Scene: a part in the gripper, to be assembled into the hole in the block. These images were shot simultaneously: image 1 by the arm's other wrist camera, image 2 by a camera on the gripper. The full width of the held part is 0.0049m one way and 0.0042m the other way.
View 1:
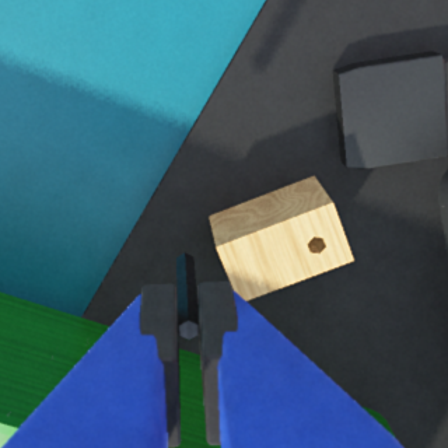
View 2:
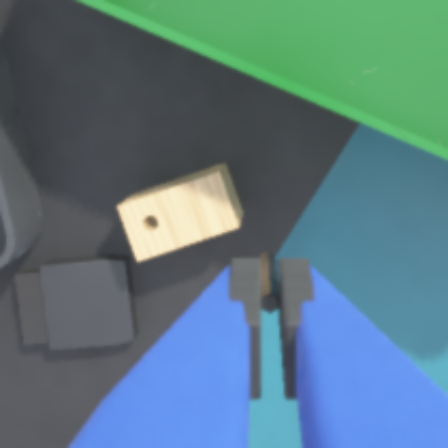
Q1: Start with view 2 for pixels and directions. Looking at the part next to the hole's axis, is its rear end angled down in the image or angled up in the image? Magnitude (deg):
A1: down, 2°
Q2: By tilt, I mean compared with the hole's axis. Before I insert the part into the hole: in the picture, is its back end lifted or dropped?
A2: Dropped
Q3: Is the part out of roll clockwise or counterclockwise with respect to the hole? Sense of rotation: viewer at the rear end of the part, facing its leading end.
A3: clockwise
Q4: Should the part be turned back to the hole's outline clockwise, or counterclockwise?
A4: counterclockwise
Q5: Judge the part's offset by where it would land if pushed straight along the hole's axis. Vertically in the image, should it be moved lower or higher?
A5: Higher
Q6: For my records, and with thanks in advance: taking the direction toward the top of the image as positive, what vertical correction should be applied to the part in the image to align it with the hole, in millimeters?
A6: +5.8 mm
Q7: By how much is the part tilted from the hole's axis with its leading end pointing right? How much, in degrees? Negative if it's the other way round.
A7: -2
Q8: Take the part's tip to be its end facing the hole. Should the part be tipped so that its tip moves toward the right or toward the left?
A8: Its tip should move toward the right.
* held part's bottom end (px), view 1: (185, 261)
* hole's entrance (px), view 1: (316, 245)
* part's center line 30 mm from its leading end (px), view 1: (188, 322)
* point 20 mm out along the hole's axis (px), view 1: (335, 279)
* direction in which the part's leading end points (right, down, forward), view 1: [0.00, -0.24, 0.97]
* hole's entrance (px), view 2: (150, 223)
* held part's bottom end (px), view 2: (267, 258)
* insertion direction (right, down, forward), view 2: [0.03, -0.07, 1.00]
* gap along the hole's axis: 17.5 mm
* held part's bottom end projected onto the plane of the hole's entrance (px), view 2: (268, 242)
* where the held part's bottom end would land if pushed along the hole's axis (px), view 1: (181, 232)
